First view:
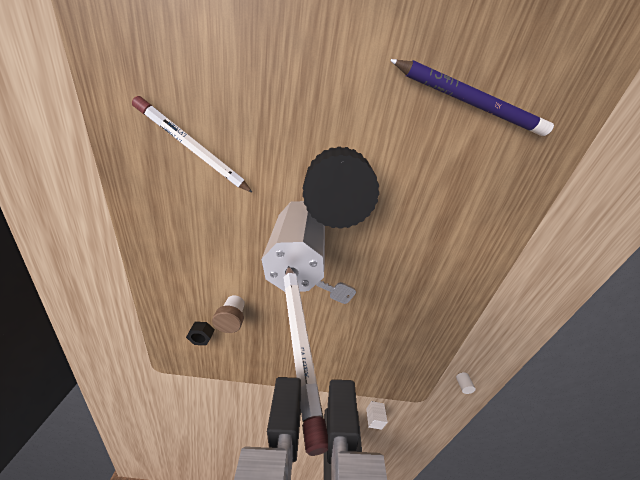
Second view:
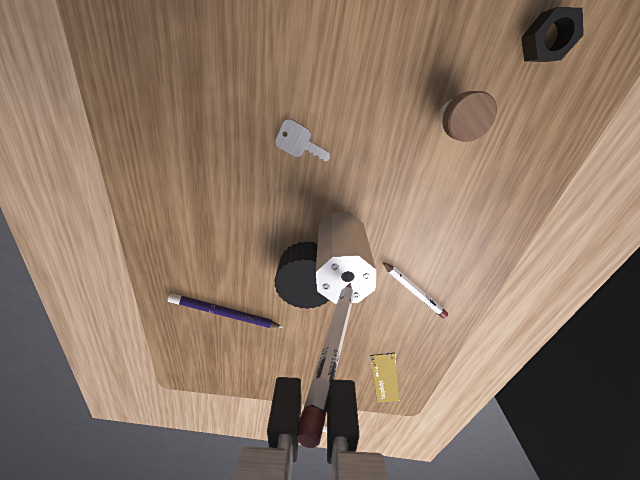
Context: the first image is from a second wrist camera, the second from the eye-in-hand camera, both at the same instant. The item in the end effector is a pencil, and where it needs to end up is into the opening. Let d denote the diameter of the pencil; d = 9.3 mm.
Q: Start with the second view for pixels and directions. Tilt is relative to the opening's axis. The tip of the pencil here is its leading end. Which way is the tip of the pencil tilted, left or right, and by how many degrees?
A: Right, 12.0 degrees
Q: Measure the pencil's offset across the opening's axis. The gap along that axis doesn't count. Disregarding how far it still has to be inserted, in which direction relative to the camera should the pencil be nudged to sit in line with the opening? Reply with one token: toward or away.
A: toward
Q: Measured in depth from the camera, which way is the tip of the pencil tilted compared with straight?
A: Away from the camera
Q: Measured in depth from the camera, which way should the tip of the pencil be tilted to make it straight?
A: Toward the camera
